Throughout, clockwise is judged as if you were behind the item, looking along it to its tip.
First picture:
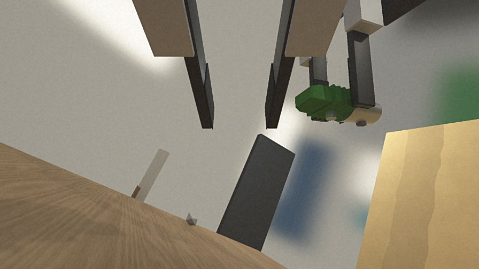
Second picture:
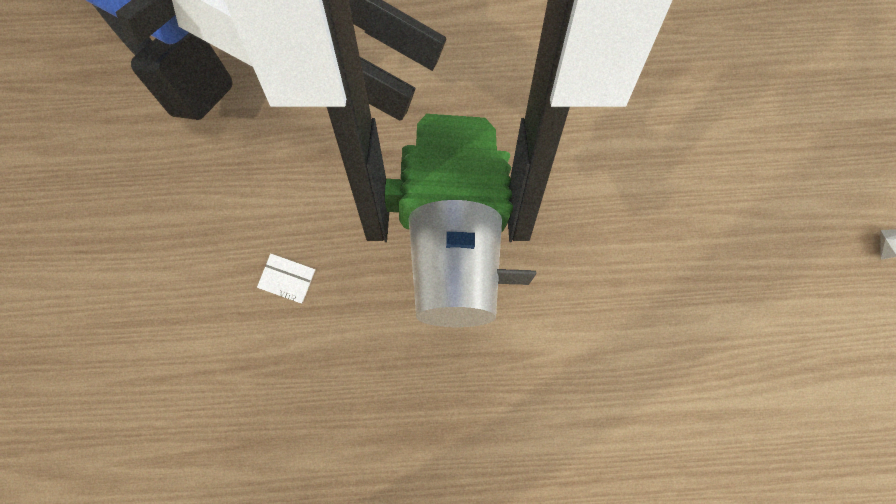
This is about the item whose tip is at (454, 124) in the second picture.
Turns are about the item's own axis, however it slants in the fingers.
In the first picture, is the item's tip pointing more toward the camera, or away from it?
Toward
